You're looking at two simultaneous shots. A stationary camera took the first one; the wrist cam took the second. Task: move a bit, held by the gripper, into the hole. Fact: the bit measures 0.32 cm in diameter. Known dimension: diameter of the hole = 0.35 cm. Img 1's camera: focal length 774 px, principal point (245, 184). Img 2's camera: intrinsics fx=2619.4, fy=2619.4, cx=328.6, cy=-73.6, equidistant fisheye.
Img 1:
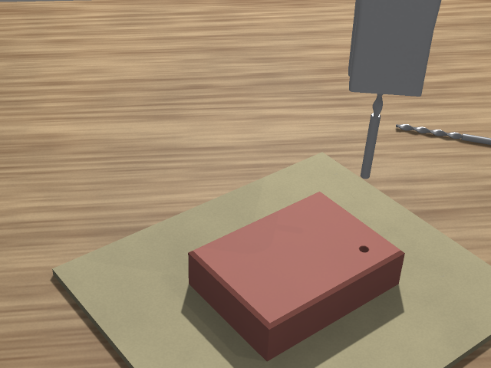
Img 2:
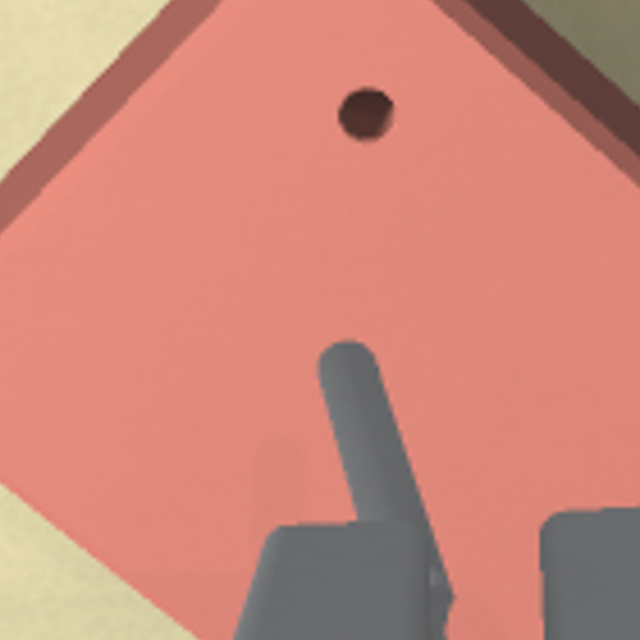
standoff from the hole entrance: 30.8 mm
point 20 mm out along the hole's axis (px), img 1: (371, 205)
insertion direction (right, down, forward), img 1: [-0.03, 0.81, 0.59]
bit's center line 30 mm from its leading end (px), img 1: (377, 106)
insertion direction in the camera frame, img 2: [-0.01, -0.26, 0.97]
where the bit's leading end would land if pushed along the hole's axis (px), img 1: (354, 244)
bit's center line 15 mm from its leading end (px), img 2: (383, 489)
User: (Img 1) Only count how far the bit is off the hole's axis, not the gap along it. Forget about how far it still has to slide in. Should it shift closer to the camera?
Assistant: Yes
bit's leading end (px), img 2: (346, 365)
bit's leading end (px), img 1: (364, 176)
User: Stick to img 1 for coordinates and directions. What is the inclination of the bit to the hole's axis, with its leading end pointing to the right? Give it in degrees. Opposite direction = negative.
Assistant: -1
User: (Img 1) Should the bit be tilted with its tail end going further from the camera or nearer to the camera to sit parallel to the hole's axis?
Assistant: further
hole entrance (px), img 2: (368, 115)
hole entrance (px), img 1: (364, 249)
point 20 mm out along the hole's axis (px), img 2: (375, 230)
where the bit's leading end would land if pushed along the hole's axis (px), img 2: (340, 167)
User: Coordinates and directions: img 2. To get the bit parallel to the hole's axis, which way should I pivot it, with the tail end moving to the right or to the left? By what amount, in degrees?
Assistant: left, 6 degrees
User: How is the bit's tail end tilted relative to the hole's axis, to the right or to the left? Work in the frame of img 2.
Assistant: right
